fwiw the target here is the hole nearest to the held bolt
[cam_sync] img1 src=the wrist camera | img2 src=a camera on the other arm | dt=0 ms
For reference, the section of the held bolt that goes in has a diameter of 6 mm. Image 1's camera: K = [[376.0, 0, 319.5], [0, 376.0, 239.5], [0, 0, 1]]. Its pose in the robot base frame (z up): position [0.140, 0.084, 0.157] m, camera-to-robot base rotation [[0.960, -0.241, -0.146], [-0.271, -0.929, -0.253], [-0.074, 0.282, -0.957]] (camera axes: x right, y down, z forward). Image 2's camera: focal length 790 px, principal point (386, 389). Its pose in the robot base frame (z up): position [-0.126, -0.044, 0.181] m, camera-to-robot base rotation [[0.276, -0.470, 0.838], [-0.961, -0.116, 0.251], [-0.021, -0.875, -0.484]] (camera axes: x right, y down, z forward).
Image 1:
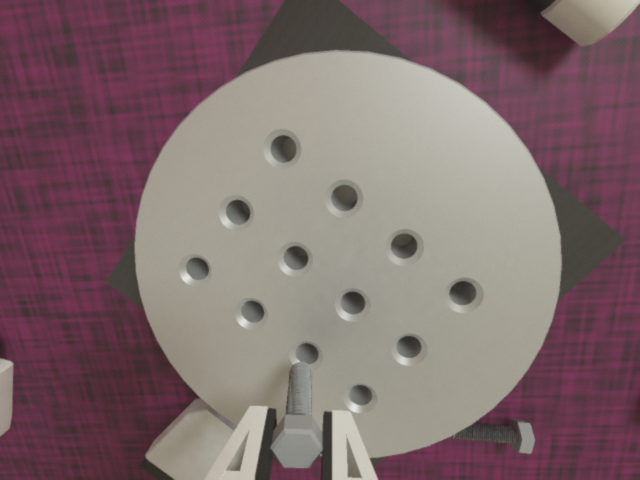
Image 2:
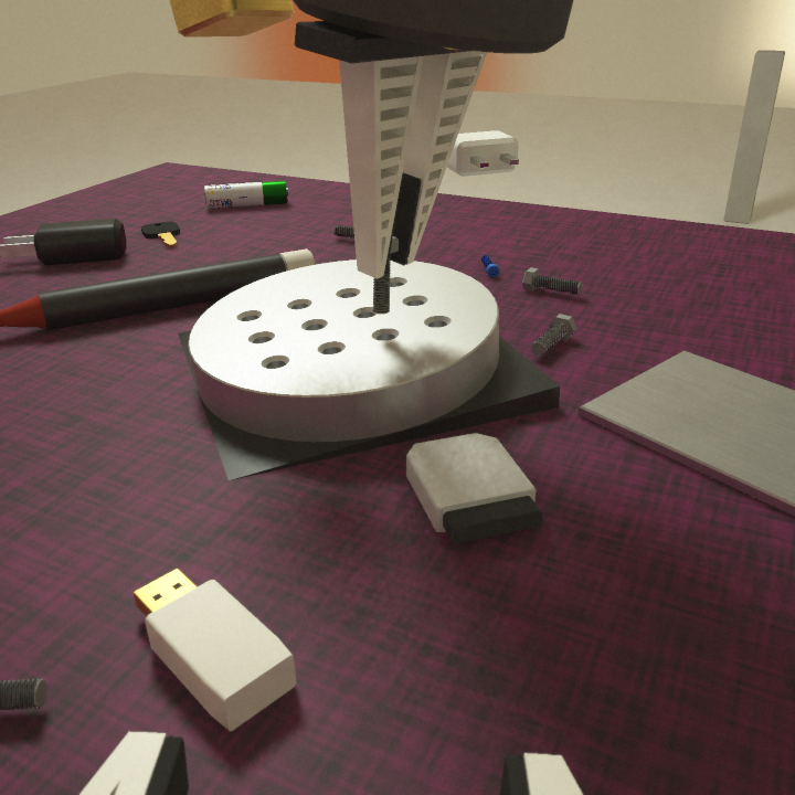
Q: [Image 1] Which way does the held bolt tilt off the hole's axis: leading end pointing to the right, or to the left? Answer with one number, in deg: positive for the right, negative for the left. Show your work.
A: Leading end at (301, 371)
20 mm back along its center line: (298, 428)
If it were straight, that would be at (283, 425)
The difference has a component of 14.5 px to the right
At about 4.77 px/mm, that's 14.5 / 4.77 = 3.0 mm
Its rear end leans asin(3.0 / 20) = 9° that way, so its leading end points to the left
=> -9
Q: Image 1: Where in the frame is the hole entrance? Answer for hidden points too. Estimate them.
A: (306, 356)
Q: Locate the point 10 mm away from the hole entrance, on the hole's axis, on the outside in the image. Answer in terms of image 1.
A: (299, 377)
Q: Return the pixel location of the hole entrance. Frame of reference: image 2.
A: (385, 334)
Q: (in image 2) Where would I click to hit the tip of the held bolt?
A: (381, 311)
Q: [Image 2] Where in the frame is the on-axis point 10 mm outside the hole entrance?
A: (382, 308)
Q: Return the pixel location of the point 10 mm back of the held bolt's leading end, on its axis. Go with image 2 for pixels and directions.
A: (381, 283)
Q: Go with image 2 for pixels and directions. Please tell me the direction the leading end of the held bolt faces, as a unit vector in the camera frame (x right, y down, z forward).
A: [-0.02, 0.91, 0.41]
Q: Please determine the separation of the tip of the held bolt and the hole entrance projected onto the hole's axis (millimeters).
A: 8.6
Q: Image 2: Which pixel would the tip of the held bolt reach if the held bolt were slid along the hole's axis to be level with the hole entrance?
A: (383, 333)
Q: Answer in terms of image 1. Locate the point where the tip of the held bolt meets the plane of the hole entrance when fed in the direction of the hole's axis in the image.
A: (306, 353)
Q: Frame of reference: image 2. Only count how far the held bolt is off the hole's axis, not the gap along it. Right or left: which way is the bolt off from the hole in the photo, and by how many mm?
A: Left, 0.7 mm
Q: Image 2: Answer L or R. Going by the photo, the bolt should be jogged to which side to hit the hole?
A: R
